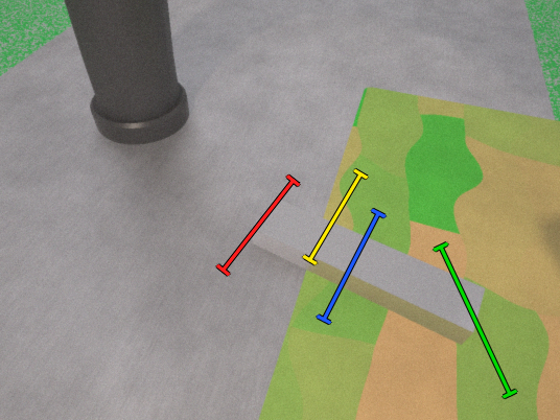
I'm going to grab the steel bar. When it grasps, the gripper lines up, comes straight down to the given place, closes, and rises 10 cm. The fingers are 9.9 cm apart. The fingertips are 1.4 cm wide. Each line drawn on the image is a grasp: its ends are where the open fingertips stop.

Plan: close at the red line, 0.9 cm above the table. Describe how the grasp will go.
It swings in the fingers, since they grip too far from its center of mass.
